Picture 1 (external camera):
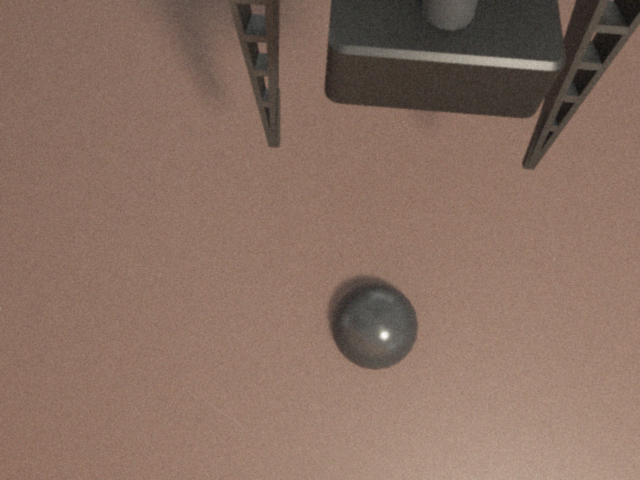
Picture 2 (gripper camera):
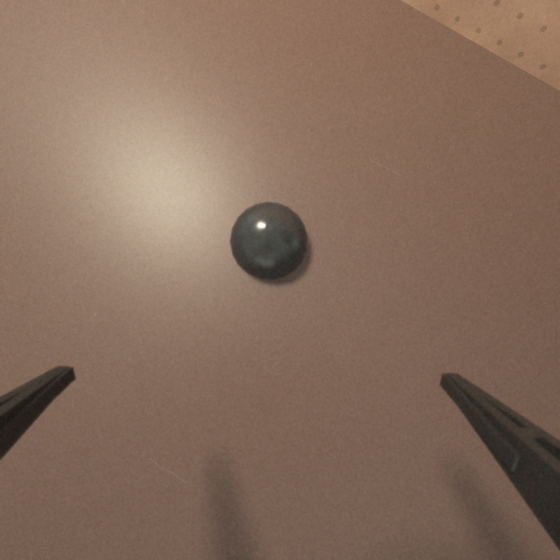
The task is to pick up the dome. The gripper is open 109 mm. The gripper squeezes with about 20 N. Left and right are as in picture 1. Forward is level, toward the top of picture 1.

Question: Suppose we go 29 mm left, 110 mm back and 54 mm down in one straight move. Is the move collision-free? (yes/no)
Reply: yes
